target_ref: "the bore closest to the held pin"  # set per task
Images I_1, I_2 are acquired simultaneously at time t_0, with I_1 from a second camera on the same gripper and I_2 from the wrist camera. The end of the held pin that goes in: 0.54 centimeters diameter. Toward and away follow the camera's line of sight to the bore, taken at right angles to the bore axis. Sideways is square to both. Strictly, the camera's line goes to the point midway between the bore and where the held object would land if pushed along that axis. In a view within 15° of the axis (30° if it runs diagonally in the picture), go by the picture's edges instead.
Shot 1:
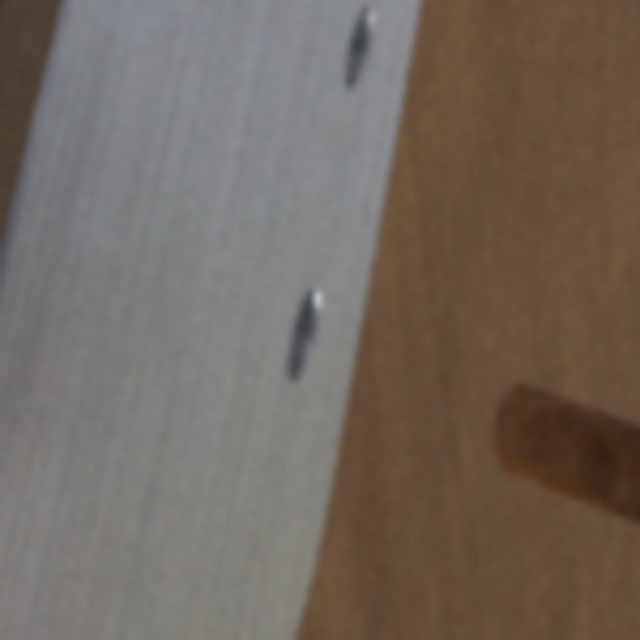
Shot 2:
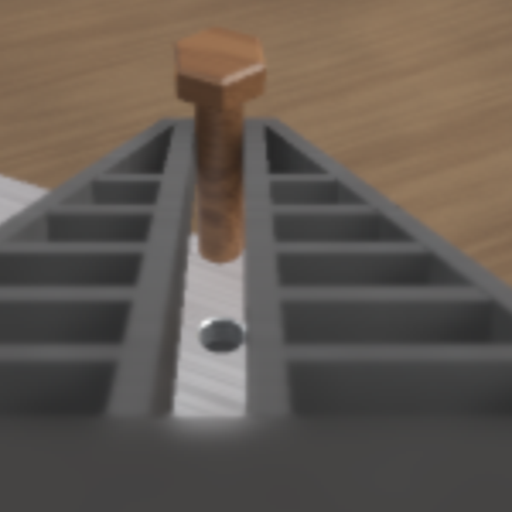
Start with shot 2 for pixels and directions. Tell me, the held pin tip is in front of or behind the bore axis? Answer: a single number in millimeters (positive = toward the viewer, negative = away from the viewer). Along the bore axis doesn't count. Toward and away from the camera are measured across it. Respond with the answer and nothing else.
2.2
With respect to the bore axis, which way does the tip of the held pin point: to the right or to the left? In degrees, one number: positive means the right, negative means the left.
0
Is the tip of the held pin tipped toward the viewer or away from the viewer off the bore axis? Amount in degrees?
2 degrees away
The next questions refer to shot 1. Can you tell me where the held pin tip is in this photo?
(501, 422)
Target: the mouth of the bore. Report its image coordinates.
(304, 333)
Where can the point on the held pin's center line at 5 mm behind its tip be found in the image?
(569, 448)
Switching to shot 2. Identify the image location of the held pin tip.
(220, 251)
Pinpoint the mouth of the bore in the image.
(221, 334)
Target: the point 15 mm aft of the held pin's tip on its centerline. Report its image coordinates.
(219, 155)
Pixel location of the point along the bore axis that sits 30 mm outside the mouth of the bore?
(220, 146)
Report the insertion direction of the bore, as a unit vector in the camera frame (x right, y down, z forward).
[0.00, 0.86, 0.51]
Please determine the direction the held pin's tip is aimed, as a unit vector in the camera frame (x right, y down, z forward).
[0.00, 0.84, 0.54]
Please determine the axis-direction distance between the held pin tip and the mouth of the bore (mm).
15.9
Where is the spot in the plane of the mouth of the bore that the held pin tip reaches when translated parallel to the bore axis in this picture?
(221, 347)
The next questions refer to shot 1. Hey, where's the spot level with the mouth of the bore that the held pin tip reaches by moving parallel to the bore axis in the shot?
(293, 351)
